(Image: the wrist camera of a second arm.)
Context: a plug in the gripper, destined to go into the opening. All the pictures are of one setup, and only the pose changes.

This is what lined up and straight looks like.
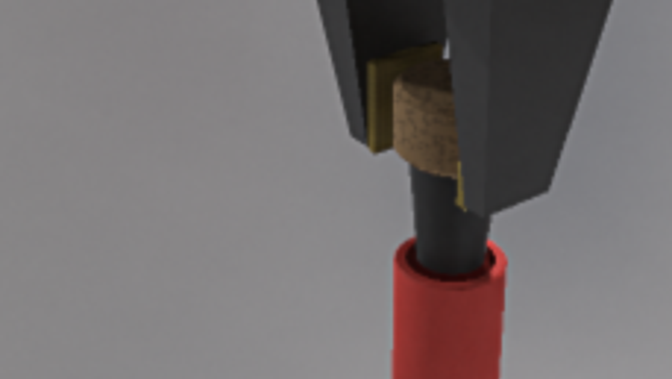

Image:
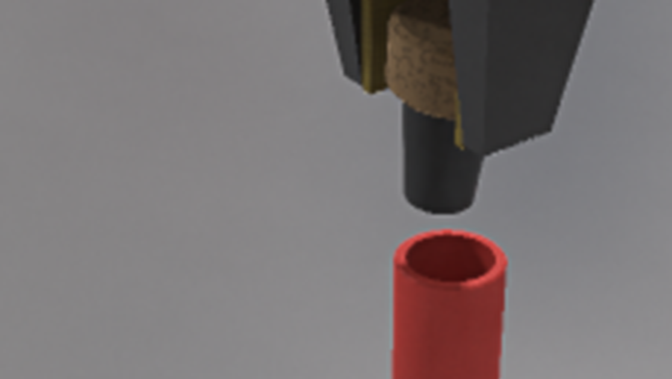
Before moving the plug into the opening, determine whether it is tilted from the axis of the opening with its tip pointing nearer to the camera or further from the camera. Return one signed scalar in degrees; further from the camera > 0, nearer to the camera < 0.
5
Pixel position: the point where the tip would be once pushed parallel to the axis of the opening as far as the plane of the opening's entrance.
(437, 259)
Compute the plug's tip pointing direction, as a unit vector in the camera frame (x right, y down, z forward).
[-0.18, 0.77, 0.61]
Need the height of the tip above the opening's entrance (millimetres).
12.2

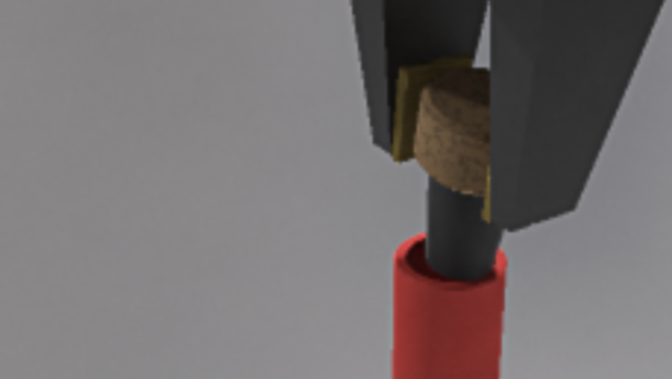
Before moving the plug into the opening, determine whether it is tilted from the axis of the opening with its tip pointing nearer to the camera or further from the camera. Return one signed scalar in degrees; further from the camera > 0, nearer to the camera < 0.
7
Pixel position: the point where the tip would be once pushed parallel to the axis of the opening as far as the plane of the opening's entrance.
(459, 263)
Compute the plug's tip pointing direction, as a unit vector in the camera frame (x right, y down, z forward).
[-0.22, 0.74, 0.63]
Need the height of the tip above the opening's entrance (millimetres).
1.0
